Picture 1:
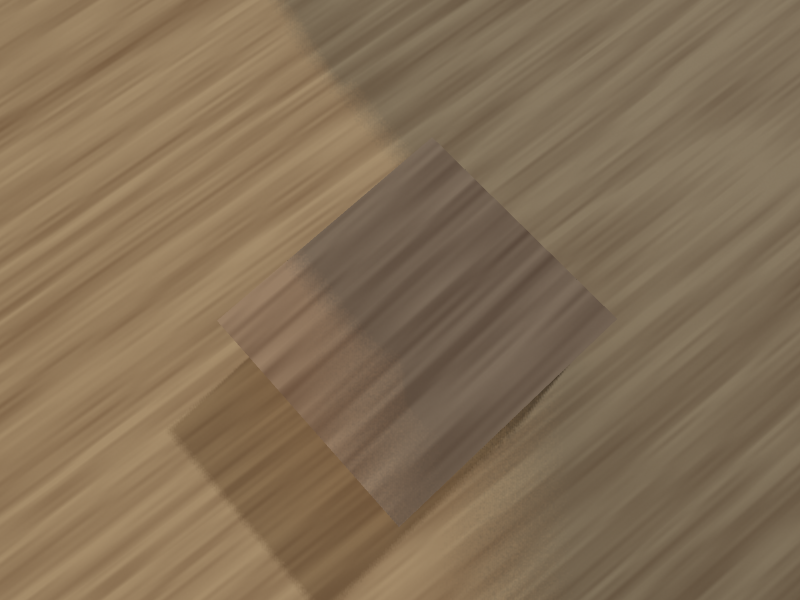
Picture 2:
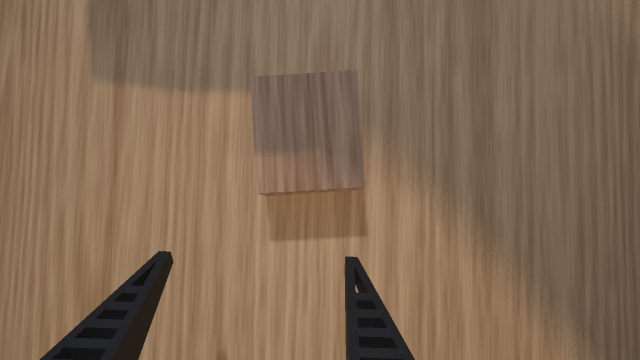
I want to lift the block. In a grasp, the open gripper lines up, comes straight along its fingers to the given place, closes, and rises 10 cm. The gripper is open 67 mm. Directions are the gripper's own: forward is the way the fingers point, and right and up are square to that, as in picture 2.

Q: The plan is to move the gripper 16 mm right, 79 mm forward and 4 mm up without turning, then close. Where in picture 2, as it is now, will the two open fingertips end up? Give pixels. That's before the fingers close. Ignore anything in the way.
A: [246, 143] and [372, 146]

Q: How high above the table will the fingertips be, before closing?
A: 25 mm

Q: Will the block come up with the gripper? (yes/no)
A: yes

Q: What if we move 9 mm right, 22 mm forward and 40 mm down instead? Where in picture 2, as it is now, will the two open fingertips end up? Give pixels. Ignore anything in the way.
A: [221, 280] and [358, 284]

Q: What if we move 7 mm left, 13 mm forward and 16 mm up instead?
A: [158, 201] and [329, 206]

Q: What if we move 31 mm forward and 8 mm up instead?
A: [191, 191] and [344, 195]

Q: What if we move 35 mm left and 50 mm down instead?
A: [119, 331] and [264, 336]

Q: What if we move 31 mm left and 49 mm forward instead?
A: [141, 180] and [278, 183]

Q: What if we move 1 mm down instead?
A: [172, 257] and [344, 262]

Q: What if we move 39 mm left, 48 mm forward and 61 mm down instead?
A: [152, 268] and [269, 272]

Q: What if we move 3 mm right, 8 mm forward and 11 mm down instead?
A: [189, 261] and [349, 266]
